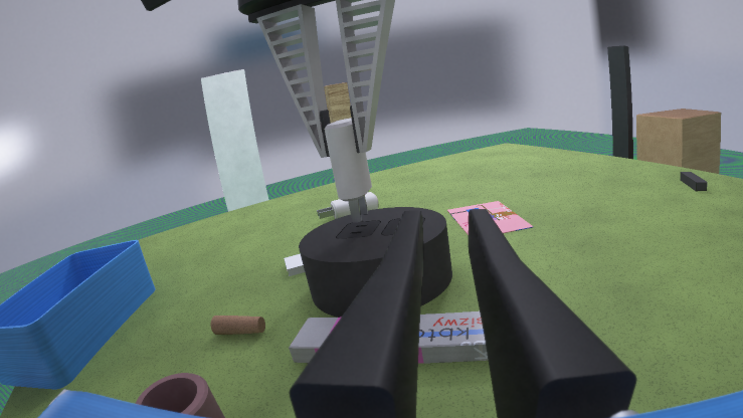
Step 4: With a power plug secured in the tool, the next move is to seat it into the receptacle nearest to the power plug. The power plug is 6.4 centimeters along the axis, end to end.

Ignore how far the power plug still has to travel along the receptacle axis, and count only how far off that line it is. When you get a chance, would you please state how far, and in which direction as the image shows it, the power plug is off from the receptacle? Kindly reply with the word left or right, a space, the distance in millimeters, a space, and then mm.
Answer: right 2.6 mm

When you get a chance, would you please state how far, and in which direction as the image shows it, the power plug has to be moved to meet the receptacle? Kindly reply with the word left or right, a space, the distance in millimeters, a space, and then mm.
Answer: left 2.6 mm
